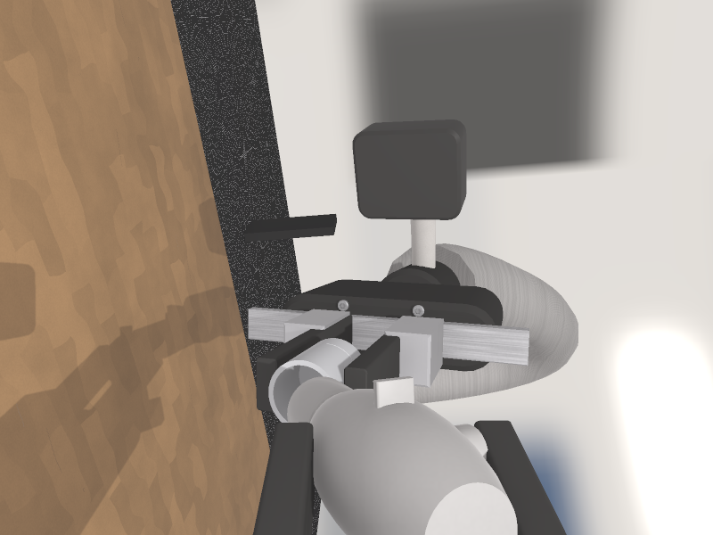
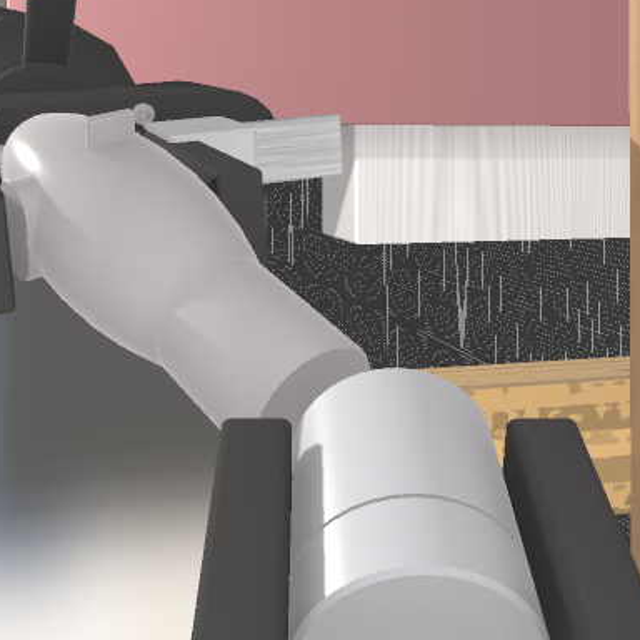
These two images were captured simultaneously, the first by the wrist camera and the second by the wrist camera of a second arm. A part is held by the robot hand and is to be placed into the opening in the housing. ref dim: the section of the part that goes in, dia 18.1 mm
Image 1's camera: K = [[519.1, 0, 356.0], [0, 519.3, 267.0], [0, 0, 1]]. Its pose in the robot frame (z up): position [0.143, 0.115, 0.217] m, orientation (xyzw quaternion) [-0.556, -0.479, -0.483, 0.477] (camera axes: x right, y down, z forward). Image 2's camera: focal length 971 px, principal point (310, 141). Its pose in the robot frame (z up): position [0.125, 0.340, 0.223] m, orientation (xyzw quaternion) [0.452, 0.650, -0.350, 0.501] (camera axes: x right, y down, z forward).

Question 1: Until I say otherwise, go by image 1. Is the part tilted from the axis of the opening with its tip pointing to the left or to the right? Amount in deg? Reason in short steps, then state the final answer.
Tip at (319, 410)
50 mm back along its center line: (395, 473)
If it were straight, that would be at (214, 511)
The difference has a component of 160.2 px to the right
At about 5.28 px/mm, that's 160.2 / 5.28 = 30.3 mm
Its back end leans asin(30.3 / 50) = 37° that way, so its tip points to the left
Answer: 37° left

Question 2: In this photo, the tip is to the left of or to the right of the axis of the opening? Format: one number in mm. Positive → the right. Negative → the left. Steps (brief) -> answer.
Tip at (319, 410), opening at (302, 396)
Gap along the axis ≈ 7.4 mm
Pushed straight in, it lands at (329, 400)
Its miss has a component of 27.3 px to the right
Scale that way ≈ 3.29 px/mm
Offset = 27.3 / 3.29 = 8.3 mm
Answer: 8.3

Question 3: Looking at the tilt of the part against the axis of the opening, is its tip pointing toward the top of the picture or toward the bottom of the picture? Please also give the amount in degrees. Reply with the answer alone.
7° down

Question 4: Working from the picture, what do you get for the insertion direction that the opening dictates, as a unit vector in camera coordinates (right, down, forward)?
[0.31, -0.10, 0.95]

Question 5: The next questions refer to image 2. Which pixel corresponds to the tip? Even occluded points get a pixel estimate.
(314, 413)

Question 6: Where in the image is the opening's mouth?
(392, 454)

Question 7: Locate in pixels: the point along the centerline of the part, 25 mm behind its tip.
(199, 302)

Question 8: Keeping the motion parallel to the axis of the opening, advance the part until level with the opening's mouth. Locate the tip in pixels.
(315, 454)

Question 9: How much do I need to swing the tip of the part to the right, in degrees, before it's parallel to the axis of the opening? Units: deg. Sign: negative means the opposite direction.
-36

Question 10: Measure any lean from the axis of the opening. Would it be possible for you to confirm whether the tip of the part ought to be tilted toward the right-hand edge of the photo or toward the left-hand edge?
It ought to be tilted toward the left-hand edge.
